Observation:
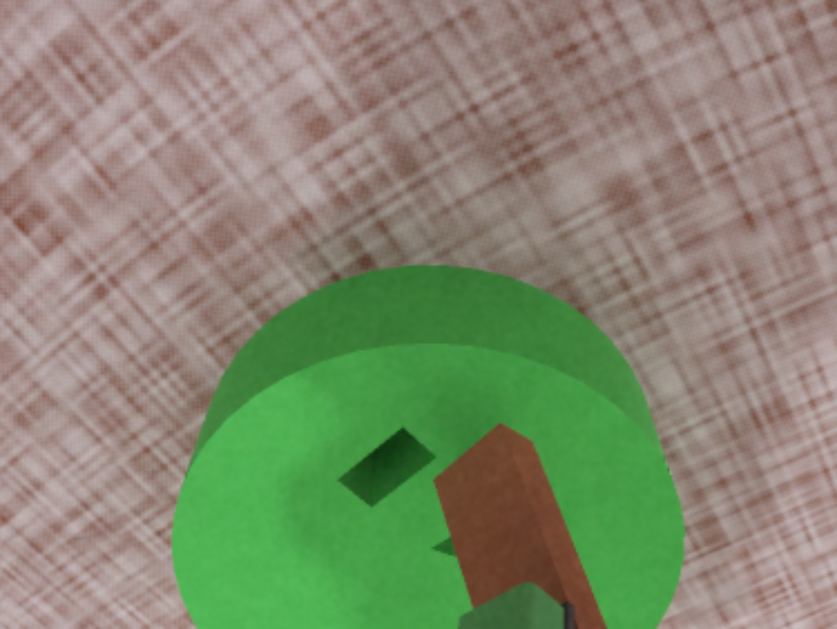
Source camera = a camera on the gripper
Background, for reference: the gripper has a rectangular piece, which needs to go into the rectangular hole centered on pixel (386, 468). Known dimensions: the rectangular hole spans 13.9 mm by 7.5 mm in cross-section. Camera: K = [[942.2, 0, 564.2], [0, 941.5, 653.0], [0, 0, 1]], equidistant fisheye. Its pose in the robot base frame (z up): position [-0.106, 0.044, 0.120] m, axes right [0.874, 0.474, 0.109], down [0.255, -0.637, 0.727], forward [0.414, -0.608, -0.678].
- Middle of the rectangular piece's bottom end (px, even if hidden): [481, 457]
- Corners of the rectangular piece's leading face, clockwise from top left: [436, 476], [499, 423], [527, 439], [465, 490]
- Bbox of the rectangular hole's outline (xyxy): [337, 427, 437, 507]
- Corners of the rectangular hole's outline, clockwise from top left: [337, 480], [402, 427], [437, 457], [371, 507]
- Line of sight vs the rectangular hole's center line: 36 degrees
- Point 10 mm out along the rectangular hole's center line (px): [384, 509]
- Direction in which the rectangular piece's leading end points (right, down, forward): [-0.30, -0.84, 0.45]
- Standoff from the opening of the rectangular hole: 4.8 mm
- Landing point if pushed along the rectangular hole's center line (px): [480, 439]
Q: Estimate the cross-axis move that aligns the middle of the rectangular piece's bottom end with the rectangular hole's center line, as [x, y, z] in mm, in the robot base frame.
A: [-10.8, -10.3, 0.0]
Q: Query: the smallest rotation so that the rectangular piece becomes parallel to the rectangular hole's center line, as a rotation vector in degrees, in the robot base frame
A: [-7, -17, 0]
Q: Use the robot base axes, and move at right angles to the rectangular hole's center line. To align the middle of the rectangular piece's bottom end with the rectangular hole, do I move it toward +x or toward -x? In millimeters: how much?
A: -x, 10.8 mm
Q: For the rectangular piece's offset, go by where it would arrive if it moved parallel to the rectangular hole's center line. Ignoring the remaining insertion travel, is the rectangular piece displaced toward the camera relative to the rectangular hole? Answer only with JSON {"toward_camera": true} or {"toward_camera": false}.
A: {"toward_camera": true}
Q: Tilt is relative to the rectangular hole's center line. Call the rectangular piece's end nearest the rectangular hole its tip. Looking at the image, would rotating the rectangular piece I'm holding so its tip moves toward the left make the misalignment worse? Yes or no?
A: Yes
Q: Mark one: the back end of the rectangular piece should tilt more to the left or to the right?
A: left
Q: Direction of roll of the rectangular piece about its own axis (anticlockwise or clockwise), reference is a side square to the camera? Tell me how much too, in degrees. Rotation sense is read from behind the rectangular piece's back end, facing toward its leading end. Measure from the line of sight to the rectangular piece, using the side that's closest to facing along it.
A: Anticlockwise, 30 degrees
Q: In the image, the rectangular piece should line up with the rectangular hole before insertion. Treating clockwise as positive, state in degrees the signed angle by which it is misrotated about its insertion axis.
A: -4°
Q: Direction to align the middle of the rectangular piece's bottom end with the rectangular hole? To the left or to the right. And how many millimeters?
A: Left, 14.1 mm
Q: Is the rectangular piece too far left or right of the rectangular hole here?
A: right
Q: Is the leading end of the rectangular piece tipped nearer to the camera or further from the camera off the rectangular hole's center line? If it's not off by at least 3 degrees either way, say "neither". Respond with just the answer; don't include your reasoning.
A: Nearer
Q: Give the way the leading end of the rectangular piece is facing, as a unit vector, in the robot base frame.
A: [-0.29, 0.11, -0.95]
